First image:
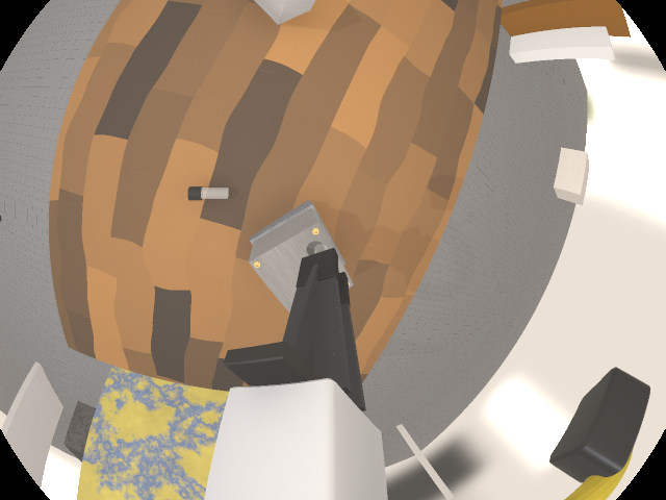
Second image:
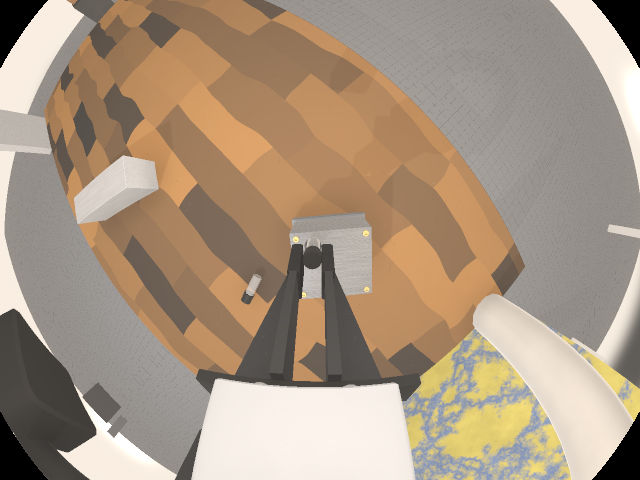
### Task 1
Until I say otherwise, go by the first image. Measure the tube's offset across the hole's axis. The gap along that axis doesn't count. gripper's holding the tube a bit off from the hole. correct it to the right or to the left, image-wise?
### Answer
to the left
